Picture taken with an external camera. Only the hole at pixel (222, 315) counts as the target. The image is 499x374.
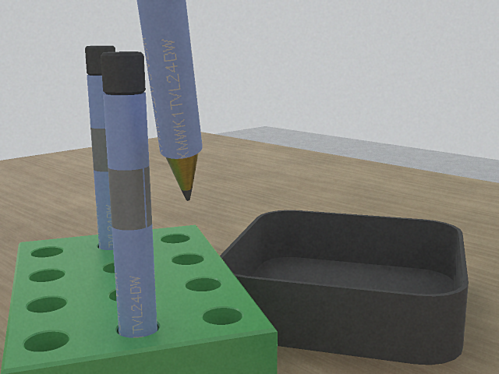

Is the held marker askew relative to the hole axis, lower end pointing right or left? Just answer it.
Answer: Right
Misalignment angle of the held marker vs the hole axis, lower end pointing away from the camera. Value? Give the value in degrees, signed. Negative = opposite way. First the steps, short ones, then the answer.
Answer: If it were straight, the held marker would be seen about 75° from end-on
It's seen about 59° from end-on
Its top leans 75 - 59 = 16° towards the camera, so its lower end points away from the camera
Final answer: 16
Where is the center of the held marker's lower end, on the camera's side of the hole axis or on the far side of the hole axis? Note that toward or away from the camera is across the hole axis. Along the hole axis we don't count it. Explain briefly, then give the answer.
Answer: Lower end at (188, 199), hole at (222, 315)
Gap along the axis ≈ 52.7 mm
Pushed straight in, it lands at (192, 330)
Its miss has a component of 13.8 px towards the camera
Scale that way ≈ 1.13 px/mm
Offset = 13.8 / 1.13 = 12.2 mm
Final answer: Camera's side
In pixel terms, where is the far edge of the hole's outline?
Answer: (221, 306)
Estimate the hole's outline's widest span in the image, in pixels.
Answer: 40 px
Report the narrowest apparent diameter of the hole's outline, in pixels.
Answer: 17 px
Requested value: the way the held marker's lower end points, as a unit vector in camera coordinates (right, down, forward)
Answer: [0.06, 0.86, 0.51]
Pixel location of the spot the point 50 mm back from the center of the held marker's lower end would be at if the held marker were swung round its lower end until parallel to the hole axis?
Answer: (183, 62)
